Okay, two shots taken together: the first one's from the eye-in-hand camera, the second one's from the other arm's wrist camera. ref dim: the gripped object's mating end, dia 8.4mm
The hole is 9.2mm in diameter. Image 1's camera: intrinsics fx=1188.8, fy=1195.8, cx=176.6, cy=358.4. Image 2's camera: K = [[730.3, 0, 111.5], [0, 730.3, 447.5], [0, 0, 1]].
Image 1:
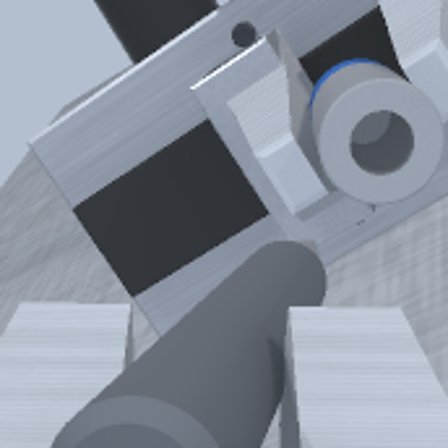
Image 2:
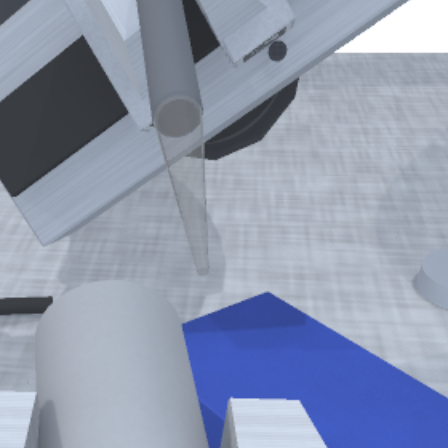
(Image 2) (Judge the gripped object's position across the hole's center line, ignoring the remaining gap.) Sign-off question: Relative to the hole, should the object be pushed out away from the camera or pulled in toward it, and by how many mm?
In toward the camera, 6.8 mm
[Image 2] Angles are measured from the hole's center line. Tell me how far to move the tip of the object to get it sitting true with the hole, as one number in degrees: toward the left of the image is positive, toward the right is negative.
-3°
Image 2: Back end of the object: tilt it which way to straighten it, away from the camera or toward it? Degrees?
Away from the camera, 8°
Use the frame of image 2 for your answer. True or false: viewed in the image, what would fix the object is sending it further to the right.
False
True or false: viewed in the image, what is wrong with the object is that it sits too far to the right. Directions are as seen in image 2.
True
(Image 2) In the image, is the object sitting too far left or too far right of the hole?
Right
